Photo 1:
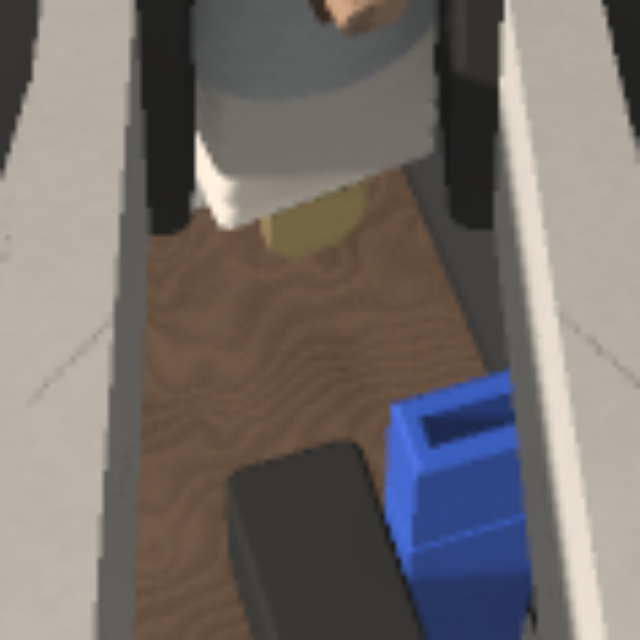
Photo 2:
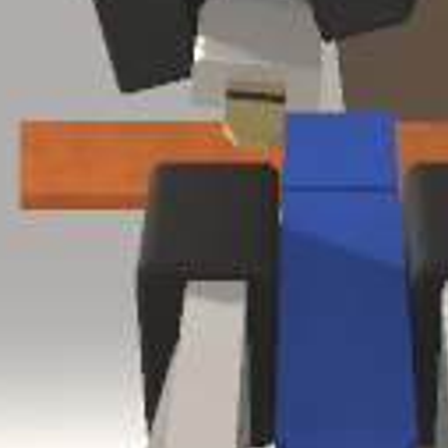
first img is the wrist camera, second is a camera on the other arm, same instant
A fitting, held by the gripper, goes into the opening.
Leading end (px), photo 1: (312, 246)
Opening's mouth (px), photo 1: (476, 416)
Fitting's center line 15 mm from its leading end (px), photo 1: (313, 115)
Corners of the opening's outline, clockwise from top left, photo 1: (422, 415), (519, 387), (530, 416), (432, 444)
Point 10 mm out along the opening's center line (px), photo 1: (485, 344)
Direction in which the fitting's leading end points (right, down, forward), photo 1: [0.01, 0.53, 0.85]
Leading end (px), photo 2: (252, 146)
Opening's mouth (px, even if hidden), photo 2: (338, 134)
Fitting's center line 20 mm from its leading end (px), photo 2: (258, 45)
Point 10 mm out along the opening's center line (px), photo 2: (337, 78)
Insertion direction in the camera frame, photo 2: [0.00, 0.59, -0.81]
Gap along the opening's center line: 0.012 m
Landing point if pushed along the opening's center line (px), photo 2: (249, 214)
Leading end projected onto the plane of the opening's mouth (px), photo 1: (312, 334)
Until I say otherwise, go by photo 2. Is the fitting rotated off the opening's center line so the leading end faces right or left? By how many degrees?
0.1° left
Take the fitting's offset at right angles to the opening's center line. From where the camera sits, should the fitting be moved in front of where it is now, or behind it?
in front
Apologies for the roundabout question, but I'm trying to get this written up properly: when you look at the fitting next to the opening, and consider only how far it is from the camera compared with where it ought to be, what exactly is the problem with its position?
It's too far from the camera
